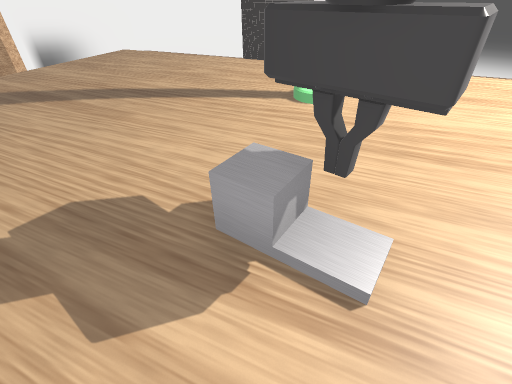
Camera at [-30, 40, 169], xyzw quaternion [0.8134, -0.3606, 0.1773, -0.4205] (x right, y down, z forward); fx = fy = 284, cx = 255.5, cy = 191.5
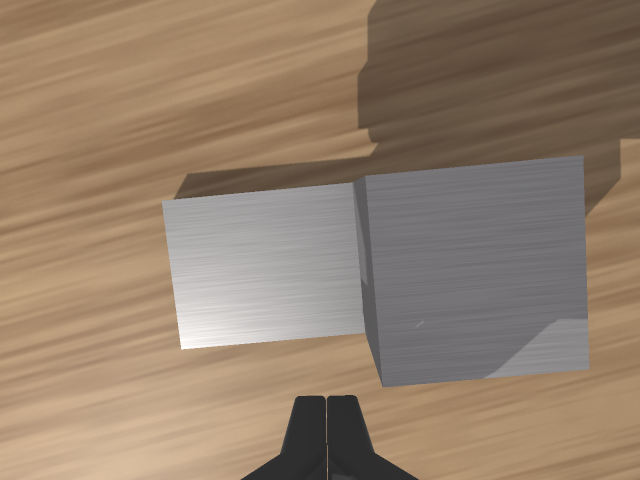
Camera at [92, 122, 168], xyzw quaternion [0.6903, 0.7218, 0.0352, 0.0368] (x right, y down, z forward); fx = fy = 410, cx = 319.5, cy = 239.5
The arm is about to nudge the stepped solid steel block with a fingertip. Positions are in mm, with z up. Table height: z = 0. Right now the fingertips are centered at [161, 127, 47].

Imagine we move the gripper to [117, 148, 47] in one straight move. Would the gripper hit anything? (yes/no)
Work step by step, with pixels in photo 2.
Path of the gripper's tip: [326, 421] to [405, 287]
Height above the table: 47 mm to 47 mm
After 12 mm, a finger hits the stepped solid steel block at [383, 384].
Answer: yes
